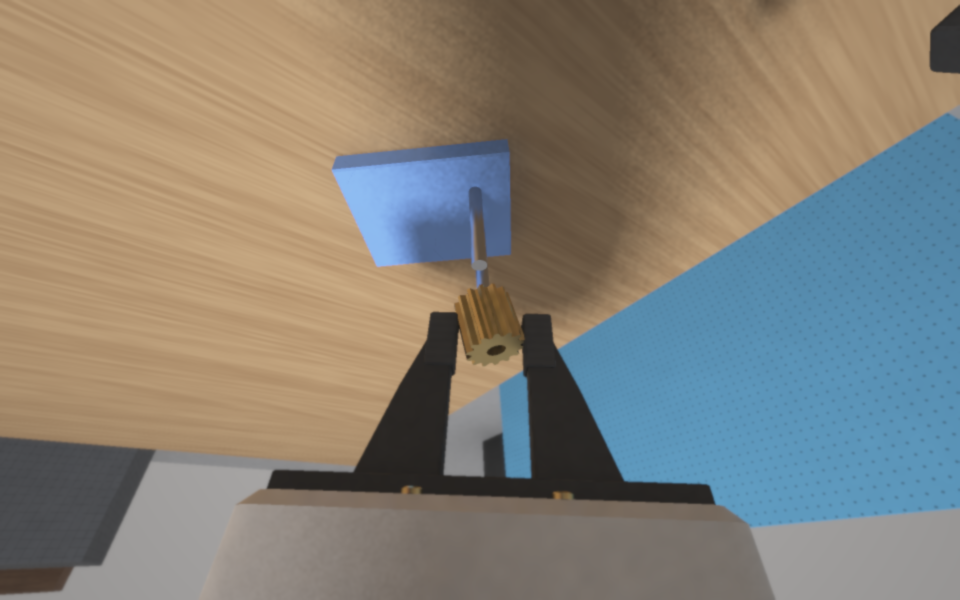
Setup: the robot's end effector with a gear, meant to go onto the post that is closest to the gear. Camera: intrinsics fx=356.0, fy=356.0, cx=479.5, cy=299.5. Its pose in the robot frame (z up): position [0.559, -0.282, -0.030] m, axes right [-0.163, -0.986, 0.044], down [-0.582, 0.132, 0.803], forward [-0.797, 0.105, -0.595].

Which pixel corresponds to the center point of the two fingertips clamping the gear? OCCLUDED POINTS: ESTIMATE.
[490, 319]
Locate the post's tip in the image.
[479, 265]
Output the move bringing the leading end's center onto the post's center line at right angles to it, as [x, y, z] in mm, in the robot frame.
[0.1, 0.0, 0.0]
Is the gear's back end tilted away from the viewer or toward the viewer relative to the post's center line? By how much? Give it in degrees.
1 degree toward
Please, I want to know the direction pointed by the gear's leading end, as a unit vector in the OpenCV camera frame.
[-0.24, -0.77, 0.59]
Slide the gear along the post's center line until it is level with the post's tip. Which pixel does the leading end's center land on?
[479, 265]
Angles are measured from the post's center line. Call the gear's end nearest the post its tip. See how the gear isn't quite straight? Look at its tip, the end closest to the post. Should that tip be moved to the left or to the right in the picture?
Right
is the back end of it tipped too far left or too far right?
right
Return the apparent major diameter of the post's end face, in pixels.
16
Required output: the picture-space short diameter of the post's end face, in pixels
10
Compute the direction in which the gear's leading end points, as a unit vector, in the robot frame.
[0.02, 0.19, -0.98]
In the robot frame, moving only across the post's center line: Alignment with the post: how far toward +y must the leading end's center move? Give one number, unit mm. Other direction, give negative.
0.0
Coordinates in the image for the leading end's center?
[481, 302]
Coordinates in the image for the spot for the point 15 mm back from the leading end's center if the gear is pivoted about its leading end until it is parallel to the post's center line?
[483, 337]
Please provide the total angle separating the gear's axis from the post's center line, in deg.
11
